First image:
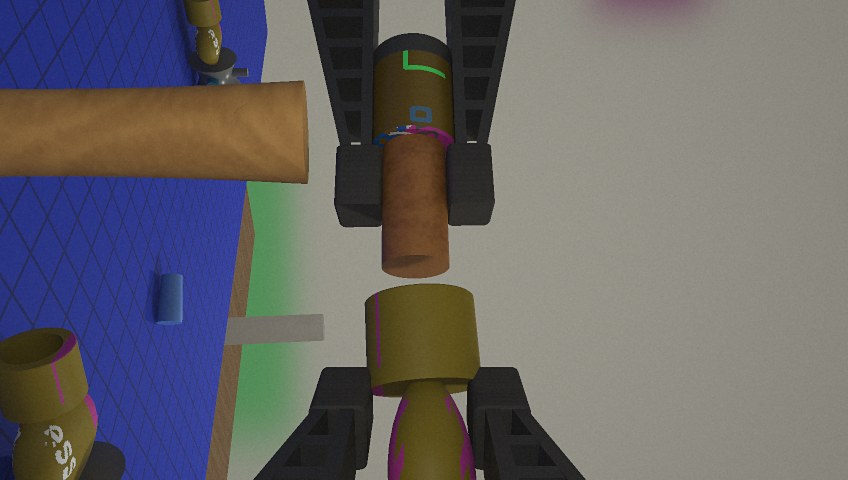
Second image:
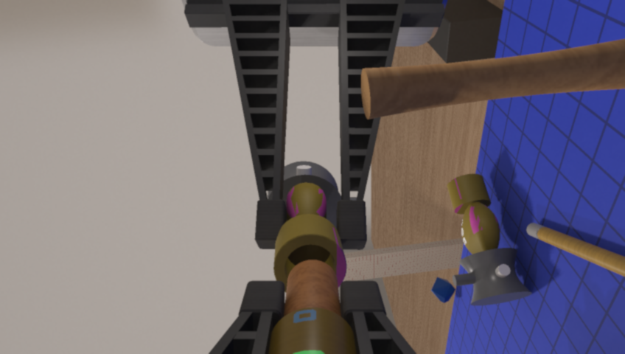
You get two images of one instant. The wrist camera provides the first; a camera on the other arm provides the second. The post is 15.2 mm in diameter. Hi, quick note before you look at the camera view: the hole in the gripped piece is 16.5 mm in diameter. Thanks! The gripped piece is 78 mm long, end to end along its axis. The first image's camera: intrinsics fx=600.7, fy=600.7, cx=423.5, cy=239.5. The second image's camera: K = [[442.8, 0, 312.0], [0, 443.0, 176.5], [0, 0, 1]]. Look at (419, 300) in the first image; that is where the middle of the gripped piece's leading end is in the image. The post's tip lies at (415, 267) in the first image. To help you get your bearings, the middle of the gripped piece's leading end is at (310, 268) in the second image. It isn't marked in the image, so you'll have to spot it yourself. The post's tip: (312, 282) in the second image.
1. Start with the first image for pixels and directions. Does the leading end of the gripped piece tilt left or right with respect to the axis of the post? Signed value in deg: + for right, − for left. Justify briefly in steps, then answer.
Leading end at (419, 300)
30 mm back along its center line: (428, 446)
If it were straight, that would be at (421, 446)
The difference has a component of 7.4 px right
At about 5.06 px/mm, that's 7.4 / 5.06 = 1.5 mm
Its tail end leans asin(1.5 / 30) = 3° that way, so its leading end points left
=> -3
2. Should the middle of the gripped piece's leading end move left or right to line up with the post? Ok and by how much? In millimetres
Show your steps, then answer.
Leading end at (419, 300), post at (415, 267)
Gap along the axis ≈ 8.0 mm
Pushed straight on, it lands at (418, 266)
Its miss has a component of 3.1 px right
Scale that way ≈ 4.49 px/mm
Offset = 3.1 / 4.49 = 0.7 mm
=> 0.7 mm left
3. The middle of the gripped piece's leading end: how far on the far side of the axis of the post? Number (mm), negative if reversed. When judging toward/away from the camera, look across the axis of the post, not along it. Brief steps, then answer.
The first image: leading end at (419, 300), post at (415, 267)
The second image: leading end at (310, 268), post at (312, 282)
Let g be the gap along the axis, d the offset away from the first image's camera, and s the offset to the right in the first image
s ≈ 0.7 mm
In the first image it looks 7.2 mm out along the axis: 0.94 g + 0.35 d = 7.2
In the second image it looks 4.5 mm out along the axis: 0.47 g - 0.88 d = 4.5
Solving: g = 8.0 mm, d = -0.9 mm
=> -0.9
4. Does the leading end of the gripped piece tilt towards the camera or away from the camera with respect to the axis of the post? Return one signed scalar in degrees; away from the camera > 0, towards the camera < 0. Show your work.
If it were straight, the gripped piece would be seen about 73° from end-on
It's seen about 73° from end-on
Its tail end leans 73 - 73 = 0°
=> 0
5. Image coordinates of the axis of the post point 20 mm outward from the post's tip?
(416, 356)
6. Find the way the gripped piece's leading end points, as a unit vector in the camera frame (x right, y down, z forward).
[-0.07, -0.92, 0.39]
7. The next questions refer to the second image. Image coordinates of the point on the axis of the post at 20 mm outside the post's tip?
(312, 254)
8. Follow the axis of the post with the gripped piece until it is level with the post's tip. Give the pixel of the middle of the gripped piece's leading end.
(310, 280)
